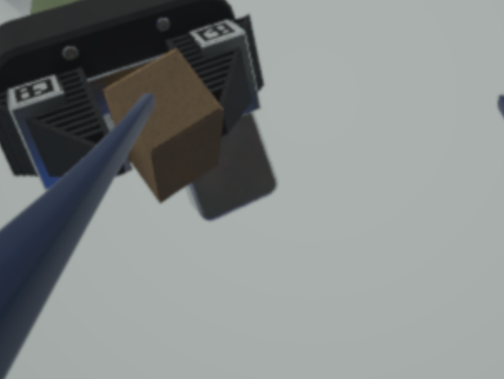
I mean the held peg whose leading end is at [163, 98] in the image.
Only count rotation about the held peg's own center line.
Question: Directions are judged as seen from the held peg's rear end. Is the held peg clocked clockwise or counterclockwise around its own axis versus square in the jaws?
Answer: Clockwise
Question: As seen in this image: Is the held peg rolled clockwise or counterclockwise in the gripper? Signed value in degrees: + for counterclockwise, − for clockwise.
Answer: +12
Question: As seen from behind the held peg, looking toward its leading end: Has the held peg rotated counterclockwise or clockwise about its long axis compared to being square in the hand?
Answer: Clockwise
